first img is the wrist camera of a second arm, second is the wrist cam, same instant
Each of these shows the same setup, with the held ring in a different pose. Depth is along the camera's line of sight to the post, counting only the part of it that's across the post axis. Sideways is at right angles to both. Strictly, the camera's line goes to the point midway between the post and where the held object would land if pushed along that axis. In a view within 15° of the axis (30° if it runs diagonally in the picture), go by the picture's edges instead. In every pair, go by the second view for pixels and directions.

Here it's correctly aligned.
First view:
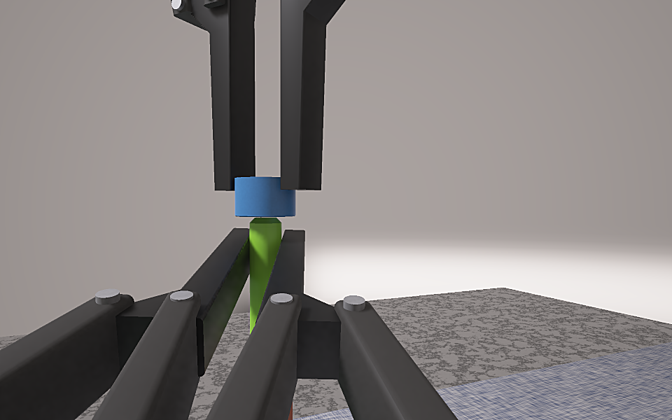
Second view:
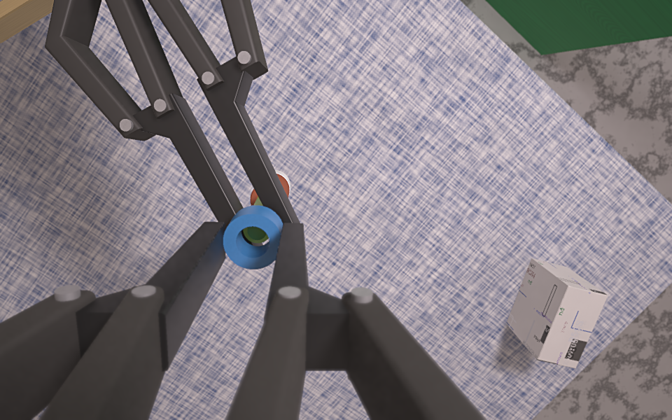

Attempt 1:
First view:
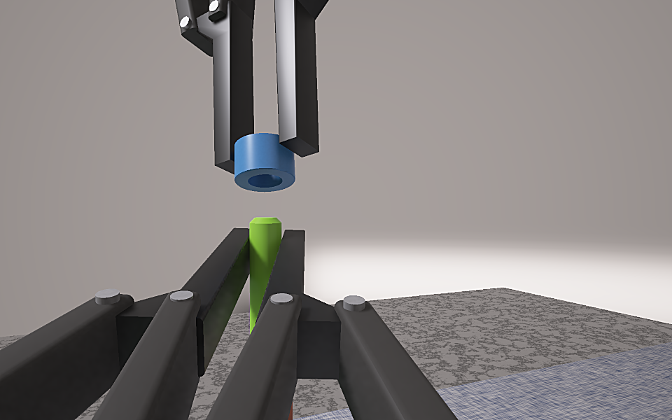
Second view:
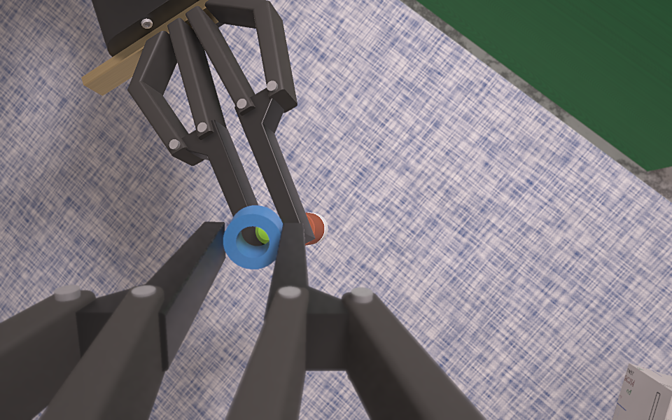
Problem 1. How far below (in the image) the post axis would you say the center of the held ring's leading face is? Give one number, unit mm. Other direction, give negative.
-0.1
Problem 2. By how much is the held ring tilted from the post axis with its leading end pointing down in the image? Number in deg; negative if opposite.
-17
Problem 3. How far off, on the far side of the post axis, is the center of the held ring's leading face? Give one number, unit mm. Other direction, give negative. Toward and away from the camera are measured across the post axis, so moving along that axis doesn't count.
-0.1
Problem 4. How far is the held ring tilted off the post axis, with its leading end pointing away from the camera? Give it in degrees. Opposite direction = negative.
12
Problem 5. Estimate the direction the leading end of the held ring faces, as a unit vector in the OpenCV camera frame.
[-0.05, -0.25, 0.97]

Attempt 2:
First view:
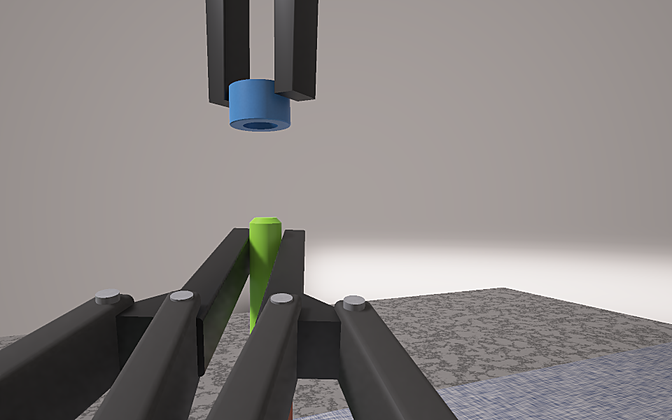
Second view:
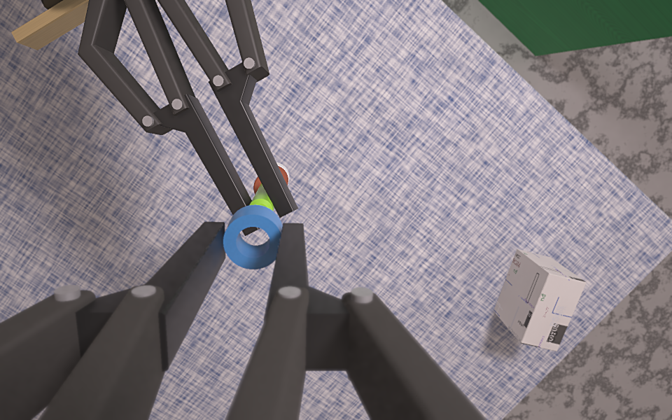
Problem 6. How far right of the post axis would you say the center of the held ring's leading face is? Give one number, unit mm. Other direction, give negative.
1.2
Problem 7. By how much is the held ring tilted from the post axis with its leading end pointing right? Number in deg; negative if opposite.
-3
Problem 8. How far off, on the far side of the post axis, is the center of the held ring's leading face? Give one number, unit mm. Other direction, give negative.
-1.1
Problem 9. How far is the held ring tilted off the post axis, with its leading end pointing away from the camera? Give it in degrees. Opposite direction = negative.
-1
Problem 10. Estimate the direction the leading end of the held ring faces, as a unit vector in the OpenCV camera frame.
[-0.10, -0.28, 0.96]

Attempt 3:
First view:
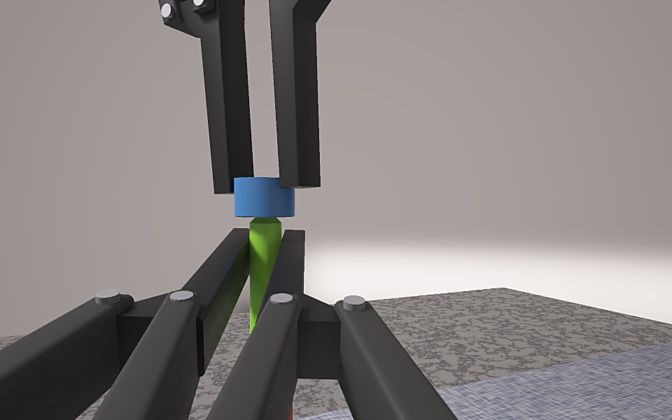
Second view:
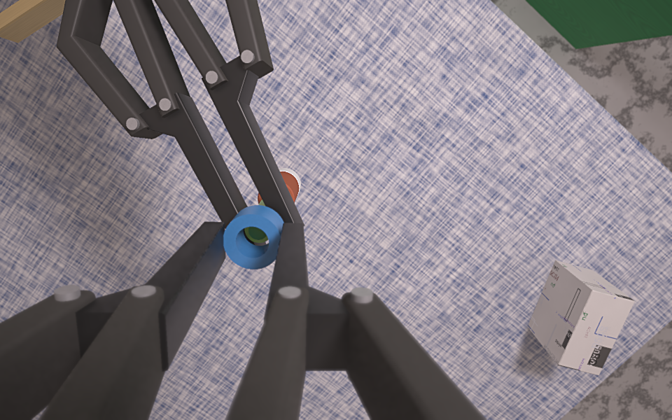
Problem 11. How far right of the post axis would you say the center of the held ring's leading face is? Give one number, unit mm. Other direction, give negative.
0.3
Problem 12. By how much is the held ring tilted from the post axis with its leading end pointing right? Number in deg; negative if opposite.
0
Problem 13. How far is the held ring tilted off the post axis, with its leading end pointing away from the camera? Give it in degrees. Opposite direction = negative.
0
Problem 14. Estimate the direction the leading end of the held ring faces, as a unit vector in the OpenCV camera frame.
[0.01, -0.26, 0.97]
